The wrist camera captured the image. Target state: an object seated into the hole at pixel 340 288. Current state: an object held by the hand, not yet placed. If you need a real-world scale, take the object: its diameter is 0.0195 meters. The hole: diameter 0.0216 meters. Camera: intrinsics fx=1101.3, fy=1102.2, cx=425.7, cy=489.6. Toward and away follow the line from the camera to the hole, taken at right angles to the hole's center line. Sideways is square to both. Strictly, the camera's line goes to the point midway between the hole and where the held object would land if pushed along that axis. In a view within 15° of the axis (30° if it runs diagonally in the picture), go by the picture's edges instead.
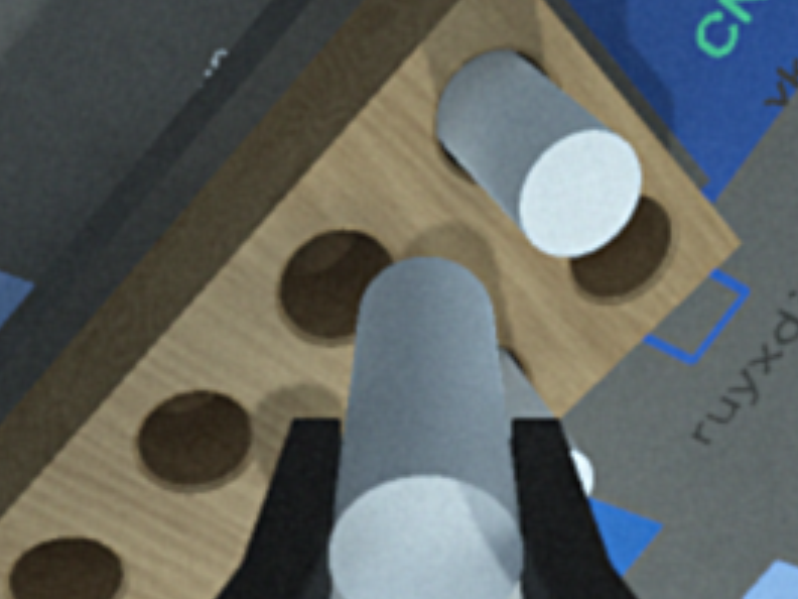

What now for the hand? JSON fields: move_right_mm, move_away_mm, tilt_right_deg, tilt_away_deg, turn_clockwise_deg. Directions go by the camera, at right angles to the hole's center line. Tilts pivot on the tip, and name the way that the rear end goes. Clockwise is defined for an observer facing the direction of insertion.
{"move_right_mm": -9.1, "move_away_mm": 12.0, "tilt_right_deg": 14, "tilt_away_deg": 15, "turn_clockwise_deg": 0}
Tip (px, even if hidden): (426, 318)
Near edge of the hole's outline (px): (311, 242)
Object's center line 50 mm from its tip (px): (426, 509)
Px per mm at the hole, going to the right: 5.6
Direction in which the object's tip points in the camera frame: [0.00, -0.54, 0.84]
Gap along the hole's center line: 38.4 mm
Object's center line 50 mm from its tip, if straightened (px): (571, 536)
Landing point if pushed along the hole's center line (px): (353, 208)
